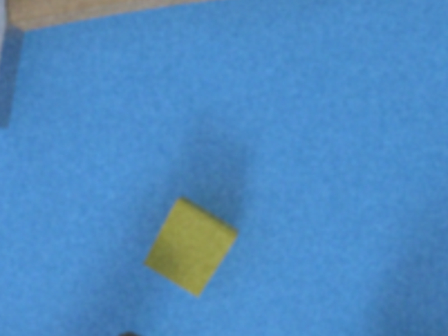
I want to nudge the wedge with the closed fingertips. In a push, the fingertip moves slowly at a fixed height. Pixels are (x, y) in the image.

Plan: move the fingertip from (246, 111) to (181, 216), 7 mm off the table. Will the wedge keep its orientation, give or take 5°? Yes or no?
No
